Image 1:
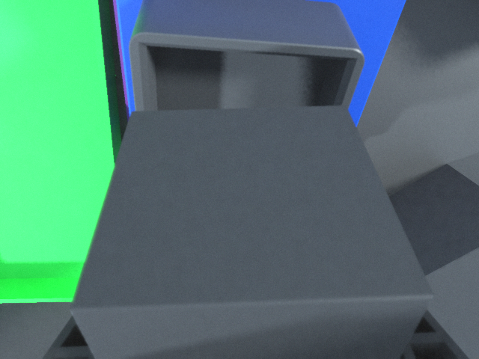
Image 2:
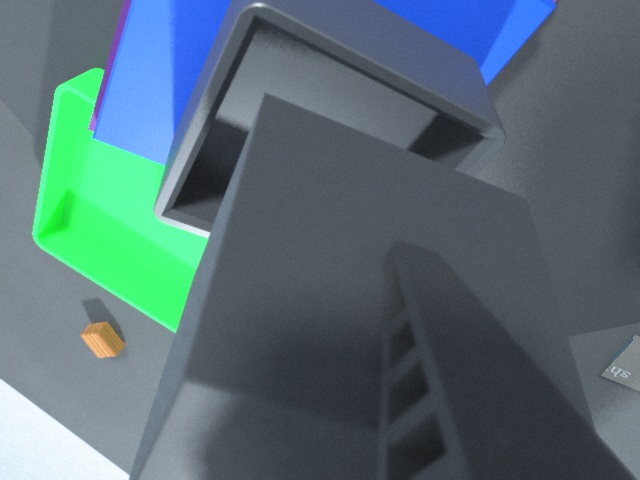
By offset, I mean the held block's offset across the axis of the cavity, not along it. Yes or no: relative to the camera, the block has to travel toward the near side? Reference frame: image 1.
Yes
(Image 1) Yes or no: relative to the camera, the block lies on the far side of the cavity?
Yes
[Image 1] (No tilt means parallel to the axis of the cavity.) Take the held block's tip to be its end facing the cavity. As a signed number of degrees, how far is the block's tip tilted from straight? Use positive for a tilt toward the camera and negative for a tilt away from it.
-5°
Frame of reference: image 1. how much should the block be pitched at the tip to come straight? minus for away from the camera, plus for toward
+5°
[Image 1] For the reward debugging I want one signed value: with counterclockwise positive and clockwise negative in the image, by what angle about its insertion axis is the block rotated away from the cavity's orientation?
6°
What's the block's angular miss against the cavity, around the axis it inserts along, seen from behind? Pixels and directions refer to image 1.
6 degrees counterclockwise
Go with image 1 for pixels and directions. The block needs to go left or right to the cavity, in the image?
Right
